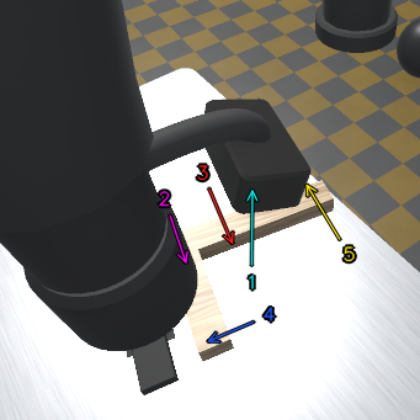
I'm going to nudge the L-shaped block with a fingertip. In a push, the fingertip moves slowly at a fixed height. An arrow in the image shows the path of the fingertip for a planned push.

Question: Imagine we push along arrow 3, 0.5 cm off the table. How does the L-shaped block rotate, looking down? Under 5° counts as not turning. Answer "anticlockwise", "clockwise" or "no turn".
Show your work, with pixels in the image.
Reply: The push goes from [209, 188] to [232, 242].
In the image, it goes mostly down.
The center of mass is at [234, 249].
The push's line passes through the center of mass.
Pushing down, through the center of mass, slides it with almost no turn.
Answer: no turn
